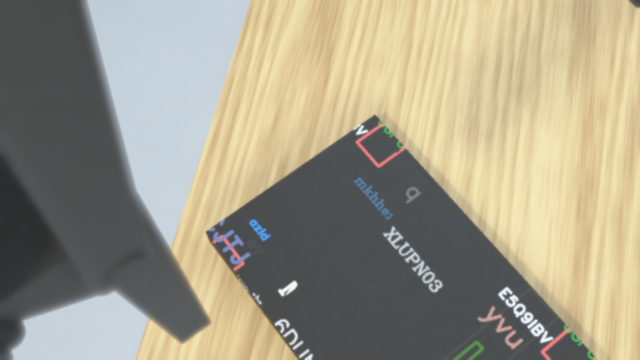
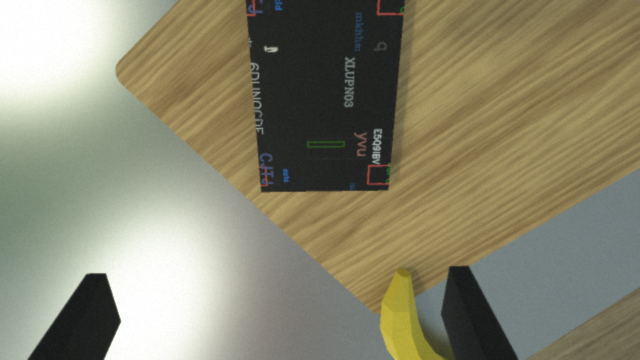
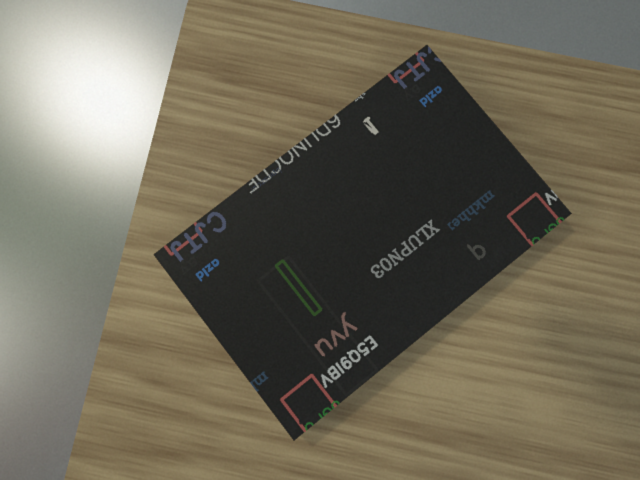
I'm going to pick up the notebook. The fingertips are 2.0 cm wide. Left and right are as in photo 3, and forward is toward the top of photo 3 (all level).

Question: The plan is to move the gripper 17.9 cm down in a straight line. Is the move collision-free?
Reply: No
